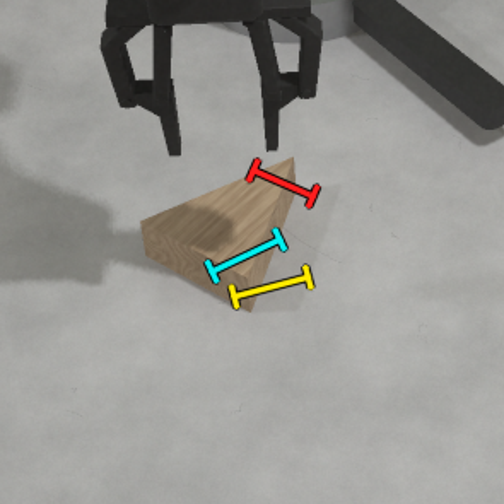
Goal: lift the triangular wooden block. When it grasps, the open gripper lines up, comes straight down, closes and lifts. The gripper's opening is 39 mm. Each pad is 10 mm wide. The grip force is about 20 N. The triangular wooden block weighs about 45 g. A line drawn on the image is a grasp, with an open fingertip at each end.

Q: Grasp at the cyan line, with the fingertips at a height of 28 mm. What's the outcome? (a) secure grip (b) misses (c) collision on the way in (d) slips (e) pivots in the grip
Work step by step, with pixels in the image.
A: Open fingertips: [212, 271] and [279, 239]
Way in: clear.
Between the pads: nothing. They close 3 mm short of it.
Answer: b
